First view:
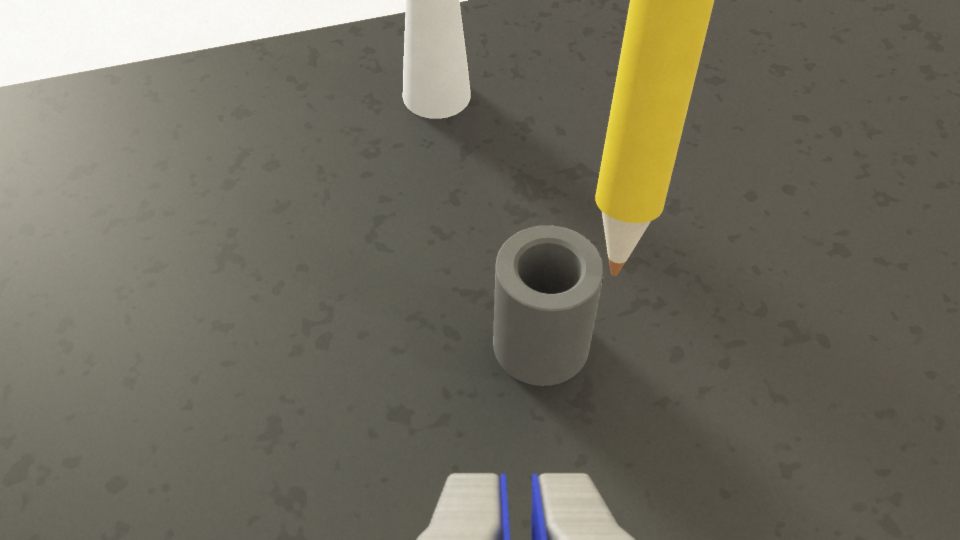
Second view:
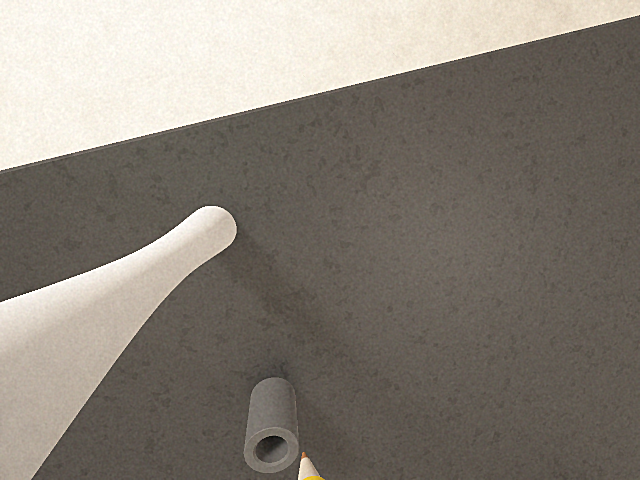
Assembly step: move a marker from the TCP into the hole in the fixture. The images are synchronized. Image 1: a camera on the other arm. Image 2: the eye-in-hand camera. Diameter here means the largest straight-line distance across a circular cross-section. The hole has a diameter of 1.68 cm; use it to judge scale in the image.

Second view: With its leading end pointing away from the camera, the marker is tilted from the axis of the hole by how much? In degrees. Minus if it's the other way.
10
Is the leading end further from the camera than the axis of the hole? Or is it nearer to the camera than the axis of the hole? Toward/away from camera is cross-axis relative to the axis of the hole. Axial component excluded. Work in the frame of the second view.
further
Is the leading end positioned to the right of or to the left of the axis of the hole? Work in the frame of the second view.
right
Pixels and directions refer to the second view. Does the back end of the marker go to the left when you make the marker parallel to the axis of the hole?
yes
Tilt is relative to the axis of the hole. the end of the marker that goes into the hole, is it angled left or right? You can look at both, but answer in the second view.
left
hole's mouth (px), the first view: (549, 265)
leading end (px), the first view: (614, 273)
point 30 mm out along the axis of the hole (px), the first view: (558, 186)
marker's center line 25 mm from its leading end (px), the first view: (630, 196)
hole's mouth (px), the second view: (271, 451)
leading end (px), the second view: (303, 453)
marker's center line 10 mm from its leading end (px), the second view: (306, 469)
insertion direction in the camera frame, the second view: [-0.14, -0.20, 0.97]
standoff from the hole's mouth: 0.3 mm
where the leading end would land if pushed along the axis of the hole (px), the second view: (303, 452)
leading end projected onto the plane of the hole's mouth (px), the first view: (614, 274)
